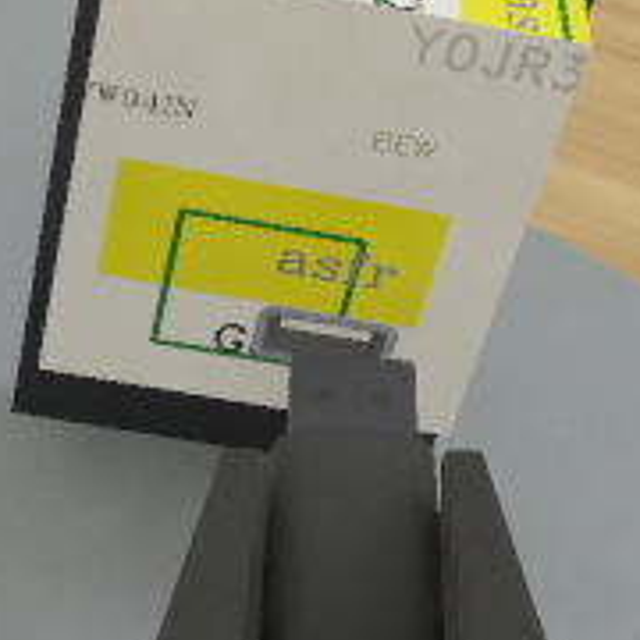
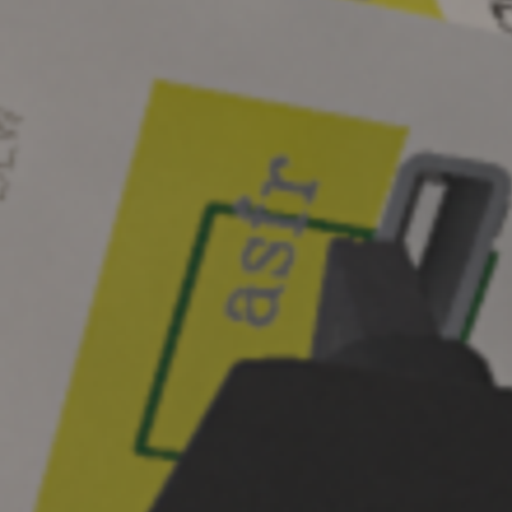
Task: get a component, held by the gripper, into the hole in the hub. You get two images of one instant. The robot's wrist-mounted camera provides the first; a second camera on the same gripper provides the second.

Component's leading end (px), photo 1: (351, 371)
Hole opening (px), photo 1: (324, 340)
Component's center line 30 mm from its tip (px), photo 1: (352, 620)
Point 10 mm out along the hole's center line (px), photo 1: (322, 409)
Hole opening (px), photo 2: (428, 258)
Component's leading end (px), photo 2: (352, 325)
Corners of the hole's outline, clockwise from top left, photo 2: (418, 166), (496, 181), (438, 345), (361, 333)
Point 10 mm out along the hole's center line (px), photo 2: (459, 346)
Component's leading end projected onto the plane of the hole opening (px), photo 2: (322, 221)
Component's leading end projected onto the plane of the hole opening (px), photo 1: (351, 292)
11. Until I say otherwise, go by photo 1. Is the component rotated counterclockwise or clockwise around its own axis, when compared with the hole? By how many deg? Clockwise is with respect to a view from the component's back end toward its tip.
Counterclockwise, 7 degrees
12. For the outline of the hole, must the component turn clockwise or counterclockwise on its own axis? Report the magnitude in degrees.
Clockwise, 7 degrees
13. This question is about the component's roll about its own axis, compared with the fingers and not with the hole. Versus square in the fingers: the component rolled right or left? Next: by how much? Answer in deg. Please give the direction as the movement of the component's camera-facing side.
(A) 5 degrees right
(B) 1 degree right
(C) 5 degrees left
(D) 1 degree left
A
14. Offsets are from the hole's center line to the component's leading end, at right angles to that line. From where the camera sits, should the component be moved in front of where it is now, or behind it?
behind
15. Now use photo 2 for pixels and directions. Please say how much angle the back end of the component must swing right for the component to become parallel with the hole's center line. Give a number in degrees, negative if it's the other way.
0
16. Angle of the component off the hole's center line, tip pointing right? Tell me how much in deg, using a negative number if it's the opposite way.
0
